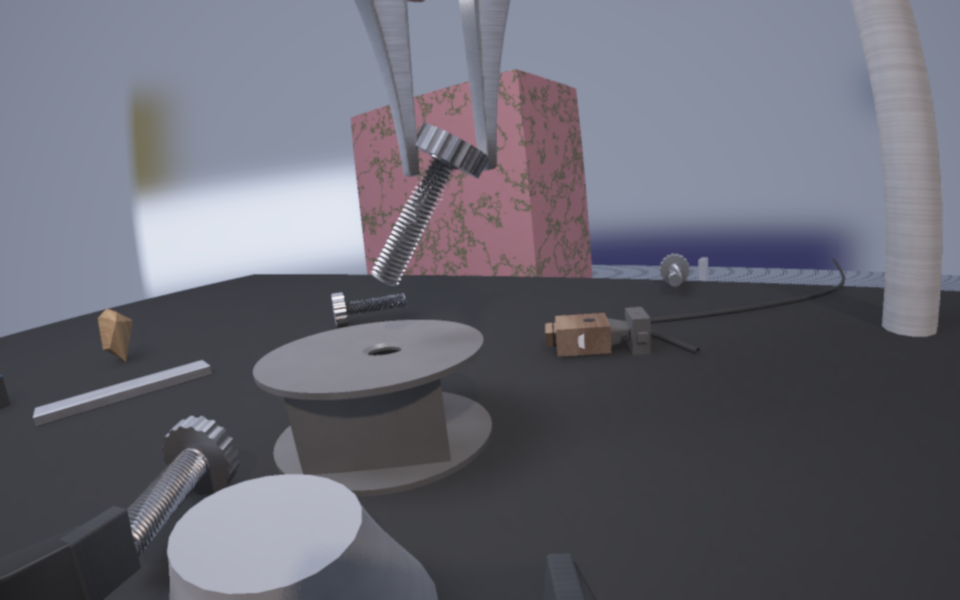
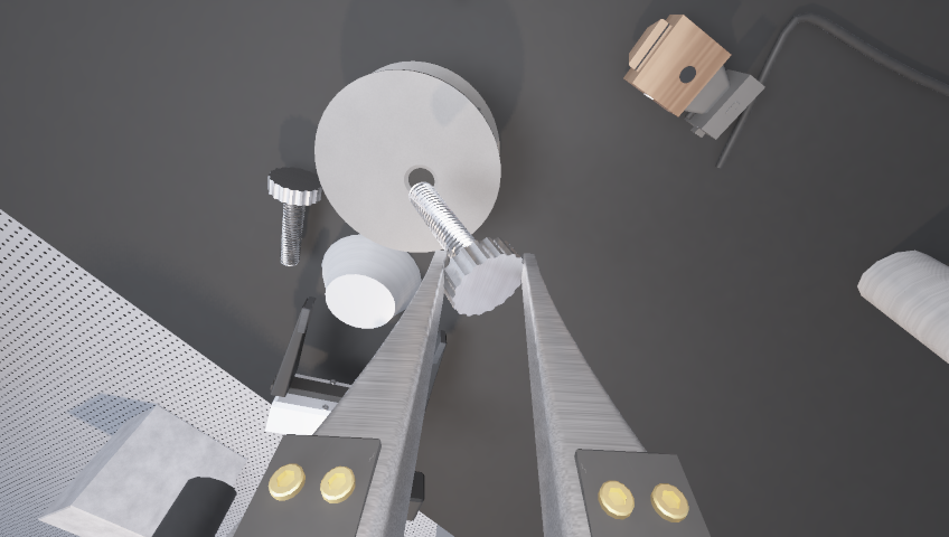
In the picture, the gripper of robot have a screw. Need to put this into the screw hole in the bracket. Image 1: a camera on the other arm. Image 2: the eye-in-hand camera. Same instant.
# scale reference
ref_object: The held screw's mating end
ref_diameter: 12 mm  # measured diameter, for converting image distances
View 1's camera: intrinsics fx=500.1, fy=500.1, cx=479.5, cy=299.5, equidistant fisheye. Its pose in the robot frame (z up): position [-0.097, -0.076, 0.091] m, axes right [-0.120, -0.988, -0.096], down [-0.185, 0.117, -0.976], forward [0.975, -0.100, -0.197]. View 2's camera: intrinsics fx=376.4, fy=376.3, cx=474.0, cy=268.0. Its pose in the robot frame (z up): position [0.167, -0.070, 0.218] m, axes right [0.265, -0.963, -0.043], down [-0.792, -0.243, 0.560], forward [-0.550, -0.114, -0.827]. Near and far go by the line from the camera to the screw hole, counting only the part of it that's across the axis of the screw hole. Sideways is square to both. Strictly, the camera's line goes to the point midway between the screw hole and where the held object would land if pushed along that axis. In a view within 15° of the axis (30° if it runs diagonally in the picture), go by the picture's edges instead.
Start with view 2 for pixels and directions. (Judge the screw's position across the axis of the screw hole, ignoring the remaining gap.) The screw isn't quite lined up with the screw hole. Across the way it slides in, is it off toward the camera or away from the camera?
toward
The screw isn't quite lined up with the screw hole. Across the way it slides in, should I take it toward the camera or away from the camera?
away
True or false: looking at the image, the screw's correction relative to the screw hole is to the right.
False
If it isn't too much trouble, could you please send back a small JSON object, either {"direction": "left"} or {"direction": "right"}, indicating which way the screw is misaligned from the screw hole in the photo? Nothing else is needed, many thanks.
{"direction": "right"}
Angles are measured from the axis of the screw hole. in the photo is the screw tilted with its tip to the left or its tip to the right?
left
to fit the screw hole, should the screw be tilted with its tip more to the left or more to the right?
right
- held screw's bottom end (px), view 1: (383, 279)
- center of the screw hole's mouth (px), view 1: (384, 348)
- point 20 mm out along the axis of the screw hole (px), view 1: (377, 298)
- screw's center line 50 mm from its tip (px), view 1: (443, 164)
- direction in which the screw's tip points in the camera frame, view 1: [-0.47, 0.87, 0.17]
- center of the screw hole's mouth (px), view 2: (421, 181)
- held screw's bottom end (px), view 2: (420, 193)
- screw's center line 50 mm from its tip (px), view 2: (475, 267)
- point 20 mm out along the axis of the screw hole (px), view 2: (414, 197)
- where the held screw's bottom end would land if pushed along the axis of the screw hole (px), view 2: (429, 172)
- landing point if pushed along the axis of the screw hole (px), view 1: (392, 343)
